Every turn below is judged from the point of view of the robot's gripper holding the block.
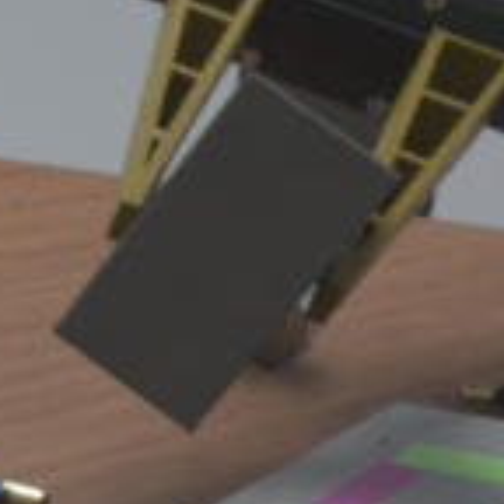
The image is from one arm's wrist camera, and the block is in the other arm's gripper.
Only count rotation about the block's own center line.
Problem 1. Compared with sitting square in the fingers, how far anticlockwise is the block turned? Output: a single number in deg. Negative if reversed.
13
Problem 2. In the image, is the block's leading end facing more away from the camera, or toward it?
Toward
